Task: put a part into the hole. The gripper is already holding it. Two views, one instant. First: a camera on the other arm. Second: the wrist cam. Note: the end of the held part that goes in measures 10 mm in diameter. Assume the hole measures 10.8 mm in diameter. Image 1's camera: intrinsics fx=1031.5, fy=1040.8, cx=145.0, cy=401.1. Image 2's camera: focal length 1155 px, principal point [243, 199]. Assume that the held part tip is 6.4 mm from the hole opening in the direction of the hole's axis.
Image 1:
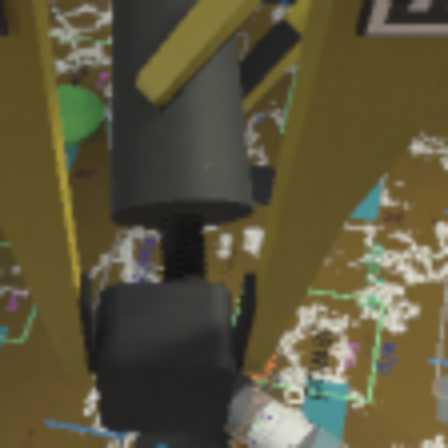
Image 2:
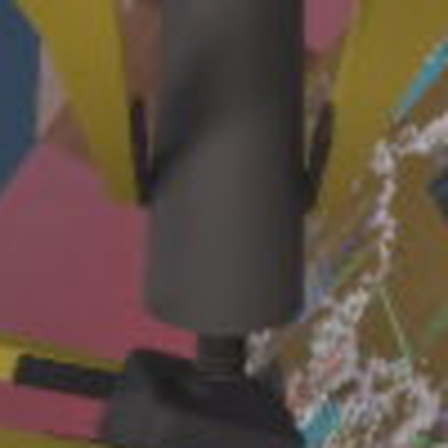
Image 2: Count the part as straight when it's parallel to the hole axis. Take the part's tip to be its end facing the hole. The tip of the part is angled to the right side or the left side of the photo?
It is angled to the right side.
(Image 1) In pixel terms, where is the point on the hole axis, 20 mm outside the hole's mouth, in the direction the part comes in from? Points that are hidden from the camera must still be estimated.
[175, 219]
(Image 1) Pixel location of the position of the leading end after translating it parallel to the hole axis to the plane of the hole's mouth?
[185, 312]
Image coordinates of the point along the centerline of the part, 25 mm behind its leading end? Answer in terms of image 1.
[179, 162]
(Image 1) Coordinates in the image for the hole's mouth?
[176, 304]
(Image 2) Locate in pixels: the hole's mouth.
[190, 390]
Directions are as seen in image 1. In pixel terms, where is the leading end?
[185, 284]
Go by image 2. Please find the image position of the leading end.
[220, 370]
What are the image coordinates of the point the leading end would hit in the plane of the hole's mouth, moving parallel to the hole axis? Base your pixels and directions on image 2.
[207, 399]
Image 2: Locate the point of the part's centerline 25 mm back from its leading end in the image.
[225, 245]
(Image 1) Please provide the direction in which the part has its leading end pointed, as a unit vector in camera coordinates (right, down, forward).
[0.05, 1.00, -0.02]
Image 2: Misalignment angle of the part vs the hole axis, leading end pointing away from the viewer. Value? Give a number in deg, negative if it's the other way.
8
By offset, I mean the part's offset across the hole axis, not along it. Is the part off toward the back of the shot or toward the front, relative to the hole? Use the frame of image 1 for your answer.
Toward the back
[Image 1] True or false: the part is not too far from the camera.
False
